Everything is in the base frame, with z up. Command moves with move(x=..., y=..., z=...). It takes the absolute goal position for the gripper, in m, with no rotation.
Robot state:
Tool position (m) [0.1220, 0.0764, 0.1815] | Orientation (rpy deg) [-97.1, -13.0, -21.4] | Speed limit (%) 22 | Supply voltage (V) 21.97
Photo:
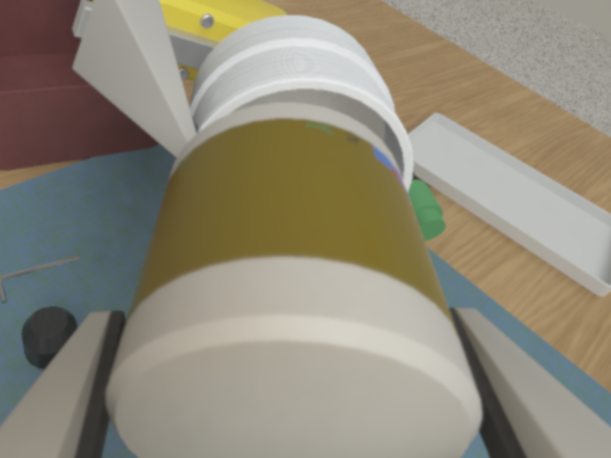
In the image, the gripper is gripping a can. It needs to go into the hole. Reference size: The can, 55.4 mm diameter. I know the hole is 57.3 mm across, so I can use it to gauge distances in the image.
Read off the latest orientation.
[-97.1, -13.0, -21.4]
